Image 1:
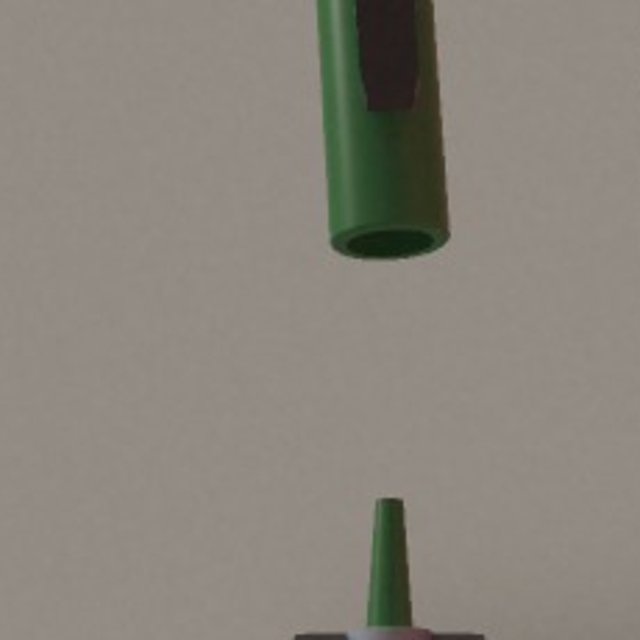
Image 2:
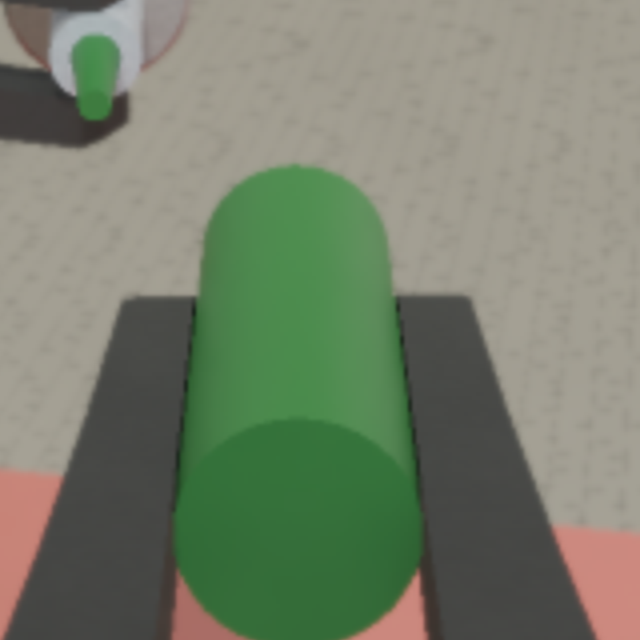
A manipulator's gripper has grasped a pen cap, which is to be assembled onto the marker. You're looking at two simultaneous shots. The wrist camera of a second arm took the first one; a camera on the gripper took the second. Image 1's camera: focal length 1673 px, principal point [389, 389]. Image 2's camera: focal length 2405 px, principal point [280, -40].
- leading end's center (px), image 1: [390, 243]
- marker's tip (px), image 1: [389, 500]
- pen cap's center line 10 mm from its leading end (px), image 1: [383, 138]
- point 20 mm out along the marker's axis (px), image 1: [389, 263]
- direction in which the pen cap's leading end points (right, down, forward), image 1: [0.06, 0.97, -0.22]
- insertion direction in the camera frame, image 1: [0.00, 0.96, -0.28]
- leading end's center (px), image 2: [295, 252]
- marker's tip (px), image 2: [94, 105]
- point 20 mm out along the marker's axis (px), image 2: [92, 216]
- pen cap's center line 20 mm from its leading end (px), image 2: [296, 387]
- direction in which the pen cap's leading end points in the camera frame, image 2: [0.00, -0.22, 0.98]
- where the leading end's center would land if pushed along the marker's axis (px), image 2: [267, 101]
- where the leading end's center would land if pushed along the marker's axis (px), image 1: [390, 531]
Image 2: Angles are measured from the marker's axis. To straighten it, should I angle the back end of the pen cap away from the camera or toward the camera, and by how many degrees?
Away from the camera, 4 degrees
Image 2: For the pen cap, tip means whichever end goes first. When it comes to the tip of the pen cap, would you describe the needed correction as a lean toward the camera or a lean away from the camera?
Toward
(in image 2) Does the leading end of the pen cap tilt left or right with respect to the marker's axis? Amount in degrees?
4 deg right
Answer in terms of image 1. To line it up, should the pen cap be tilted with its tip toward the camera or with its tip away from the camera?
Tilt it 4° with its tip toward the camera.
